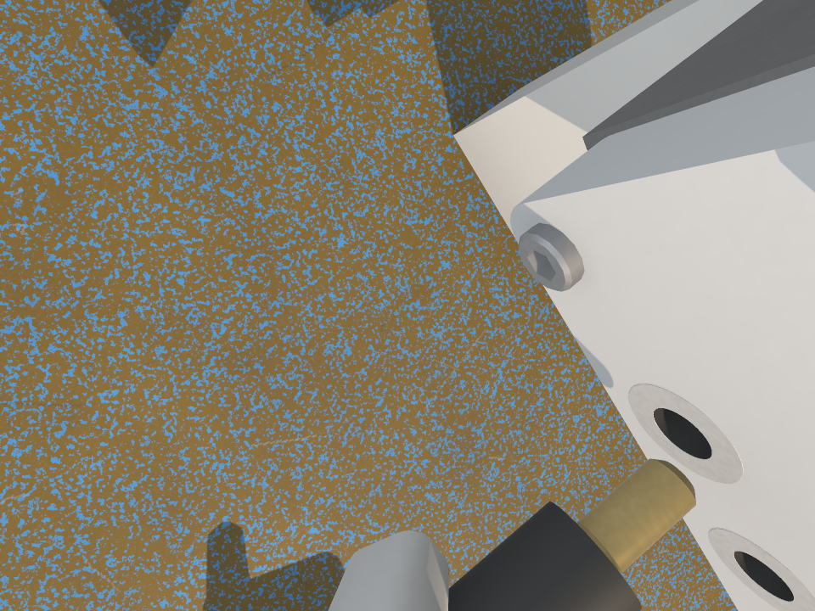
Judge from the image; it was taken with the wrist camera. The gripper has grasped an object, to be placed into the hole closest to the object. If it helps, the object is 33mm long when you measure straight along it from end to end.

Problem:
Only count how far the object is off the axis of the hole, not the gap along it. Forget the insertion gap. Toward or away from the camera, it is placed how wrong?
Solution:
Too far away from the camera
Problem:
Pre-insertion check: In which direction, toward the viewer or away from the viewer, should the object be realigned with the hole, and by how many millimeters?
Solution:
Toward the viewer, 1.4 mm
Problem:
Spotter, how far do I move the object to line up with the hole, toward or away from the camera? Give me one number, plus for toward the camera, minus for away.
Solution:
+1.4 mm
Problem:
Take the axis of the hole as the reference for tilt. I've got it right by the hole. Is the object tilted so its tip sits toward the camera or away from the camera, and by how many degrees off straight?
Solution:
Tip toward the camera, 4°
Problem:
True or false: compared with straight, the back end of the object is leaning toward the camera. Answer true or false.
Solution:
false
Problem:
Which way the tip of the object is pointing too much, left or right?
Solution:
It points too much to the right.
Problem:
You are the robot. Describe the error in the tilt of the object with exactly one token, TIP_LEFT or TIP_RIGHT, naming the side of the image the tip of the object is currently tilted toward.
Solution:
TIP_RIGHT
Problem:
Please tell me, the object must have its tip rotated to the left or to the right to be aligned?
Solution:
To the left.
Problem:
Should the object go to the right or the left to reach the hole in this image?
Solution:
The left
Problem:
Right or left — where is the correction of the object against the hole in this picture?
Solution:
Left
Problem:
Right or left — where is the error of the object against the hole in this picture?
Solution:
Right
